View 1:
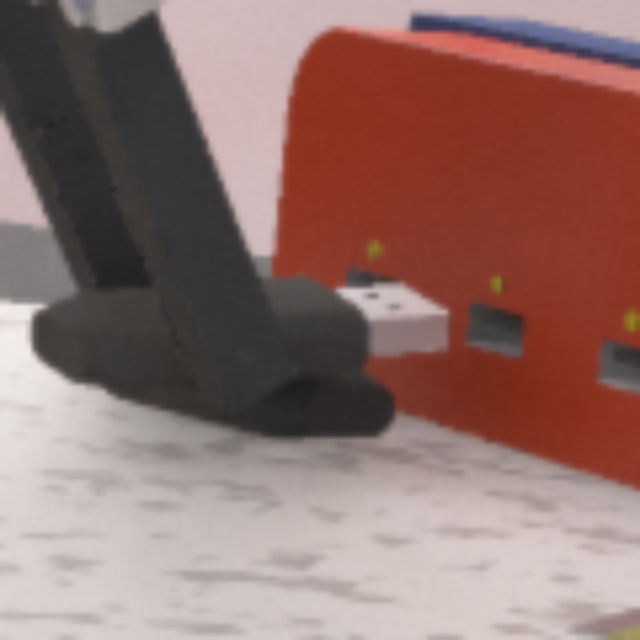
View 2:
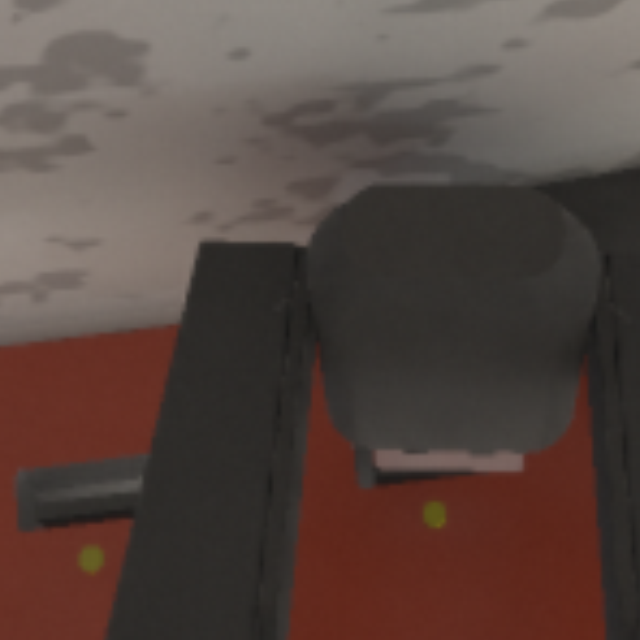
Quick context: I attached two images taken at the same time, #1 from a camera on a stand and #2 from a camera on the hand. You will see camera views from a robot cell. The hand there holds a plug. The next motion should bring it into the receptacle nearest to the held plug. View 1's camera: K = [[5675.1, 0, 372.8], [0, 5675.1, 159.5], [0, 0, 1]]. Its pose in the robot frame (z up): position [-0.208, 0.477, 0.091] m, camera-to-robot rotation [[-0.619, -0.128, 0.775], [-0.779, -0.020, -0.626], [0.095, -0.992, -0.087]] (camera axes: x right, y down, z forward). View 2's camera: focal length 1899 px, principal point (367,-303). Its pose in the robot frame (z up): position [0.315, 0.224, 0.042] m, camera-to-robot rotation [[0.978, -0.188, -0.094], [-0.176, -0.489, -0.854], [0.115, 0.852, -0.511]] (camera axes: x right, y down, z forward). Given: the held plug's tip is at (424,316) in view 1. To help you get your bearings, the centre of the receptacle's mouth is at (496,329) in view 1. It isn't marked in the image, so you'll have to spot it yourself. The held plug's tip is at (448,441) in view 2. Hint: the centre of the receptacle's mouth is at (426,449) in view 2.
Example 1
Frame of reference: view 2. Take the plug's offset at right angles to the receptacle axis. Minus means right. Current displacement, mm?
-1.8 mm
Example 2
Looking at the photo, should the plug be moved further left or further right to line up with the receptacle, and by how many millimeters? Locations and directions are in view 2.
Further left, 1.8 mm
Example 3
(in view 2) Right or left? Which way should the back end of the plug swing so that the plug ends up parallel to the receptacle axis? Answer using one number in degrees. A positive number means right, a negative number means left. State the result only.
0
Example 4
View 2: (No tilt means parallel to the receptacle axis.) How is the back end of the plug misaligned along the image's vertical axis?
Tilted up
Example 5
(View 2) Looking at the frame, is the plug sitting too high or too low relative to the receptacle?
Too low
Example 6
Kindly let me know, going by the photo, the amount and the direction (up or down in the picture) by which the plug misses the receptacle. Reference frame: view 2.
Down, 0.9 mm
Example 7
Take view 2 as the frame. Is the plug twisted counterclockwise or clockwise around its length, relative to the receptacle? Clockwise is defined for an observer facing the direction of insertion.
clockwise
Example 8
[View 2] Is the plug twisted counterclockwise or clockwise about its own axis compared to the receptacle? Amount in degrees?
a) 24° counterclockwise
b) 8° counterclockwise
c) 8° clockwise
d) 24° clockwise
c
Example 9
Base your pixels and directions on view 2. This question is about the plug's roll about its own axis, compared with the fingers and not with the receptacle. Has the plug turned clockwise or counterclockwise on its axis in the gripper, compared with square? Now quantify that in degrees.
1° counterclockwise
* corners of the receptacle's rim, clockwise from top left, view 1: (470,300), (526,316), (521,359), (466,343)
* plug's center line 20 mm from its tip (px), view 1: (272,328)
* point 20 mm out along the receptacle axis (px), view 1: (347,325)
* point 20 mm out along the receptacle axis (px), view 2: (425,404)
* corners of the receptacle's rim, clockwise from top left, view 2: (351,427), (494,409), (502,470), (357,489)
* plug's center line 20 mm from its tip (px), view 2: (450,366)
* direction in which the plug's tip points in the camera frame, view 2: [0.03, 0.59, 0.81]
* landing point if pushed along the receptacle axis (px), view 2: (447,459)
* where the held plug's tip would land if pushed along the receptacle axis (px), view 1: (489,318)
